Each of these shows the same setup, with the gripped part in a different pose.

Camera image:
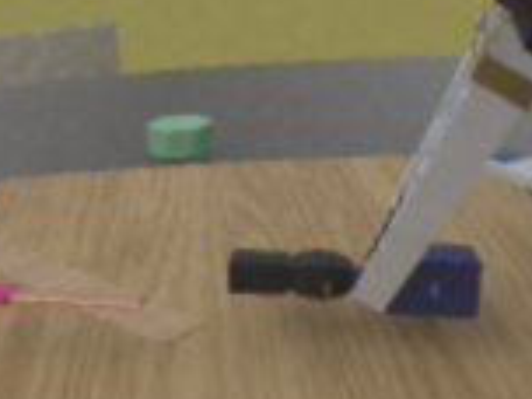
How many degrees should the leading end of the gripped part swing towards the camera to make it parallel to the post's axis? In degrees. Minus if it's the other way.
-9
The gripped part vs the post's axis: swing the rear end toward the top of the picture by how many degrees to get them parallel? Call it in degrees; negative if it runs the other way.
-2
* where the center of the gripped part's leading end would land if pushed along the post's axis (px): (173, 267)

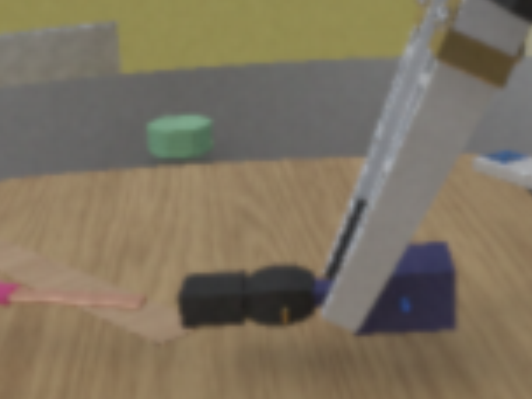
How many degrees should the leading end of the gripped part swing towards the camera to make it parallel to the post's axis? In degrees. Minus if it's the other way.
-5
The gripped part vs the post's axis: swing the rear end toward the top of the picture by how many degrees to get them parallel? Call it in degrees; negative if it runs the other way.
-8
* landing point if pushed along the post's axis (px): (144, 298)

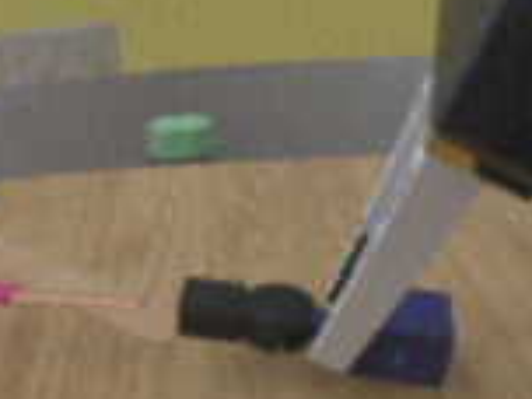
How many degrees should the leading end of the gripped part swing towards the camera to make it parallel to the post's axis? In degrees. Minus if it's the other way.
-10
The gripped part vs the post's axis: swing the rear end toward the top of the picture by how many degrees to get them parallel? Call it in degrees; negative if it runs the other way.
3
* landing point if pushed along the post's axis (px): (143, 302)

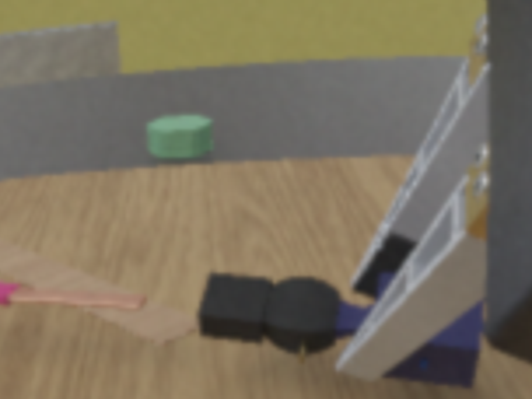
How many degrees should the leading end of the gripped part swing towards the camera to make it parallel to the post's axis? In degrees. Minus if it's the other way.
-2
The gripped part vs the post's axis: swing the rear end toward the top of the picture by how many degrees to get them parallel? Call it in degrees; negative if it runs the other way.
2
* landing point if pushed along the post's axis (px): (140, 299)

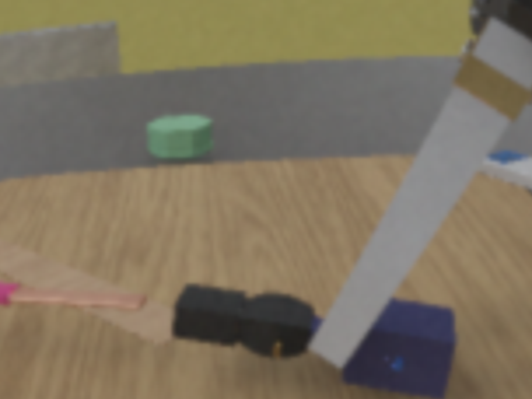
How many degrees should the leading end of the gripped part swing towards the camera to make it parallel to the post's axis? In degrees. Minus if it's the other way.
-7
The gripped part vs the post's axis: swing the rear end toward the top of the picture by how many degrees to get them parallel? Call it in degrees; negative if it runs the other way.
5
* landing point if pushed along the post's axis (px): (138, 306)

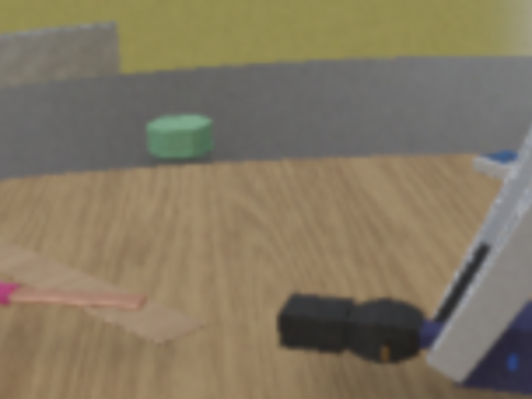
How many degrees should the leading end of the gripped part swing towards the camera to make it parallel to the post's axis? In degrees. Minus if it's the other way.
3
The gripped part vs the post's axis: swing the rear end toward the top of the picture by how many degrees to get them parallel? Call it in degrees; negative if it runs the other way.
1
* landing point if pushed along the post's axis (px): (137, 309)

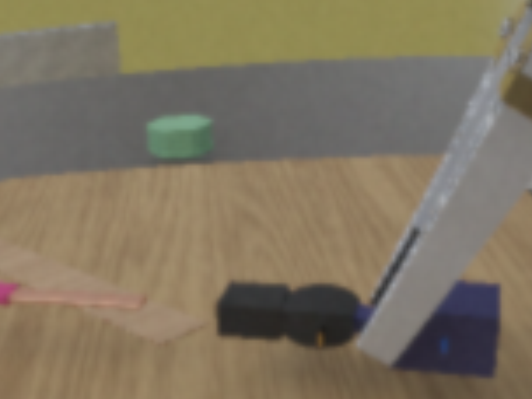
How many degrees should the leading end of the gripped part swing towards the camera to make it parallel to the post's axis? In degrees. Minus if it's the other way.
0
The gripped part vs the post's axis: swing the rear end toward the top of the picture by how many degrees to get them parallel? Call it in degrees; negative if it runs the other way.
0
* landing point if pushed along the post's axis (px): (143, 302)

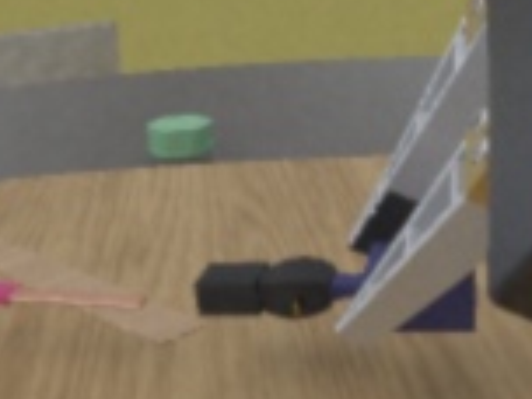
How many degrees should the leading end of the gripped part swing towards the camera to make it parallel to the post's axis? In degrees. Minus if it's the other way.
3
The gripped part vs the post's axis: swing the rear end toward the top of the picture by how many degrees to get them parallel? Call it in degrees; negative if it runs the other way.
-5
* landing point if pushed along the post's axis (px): (145, 286)
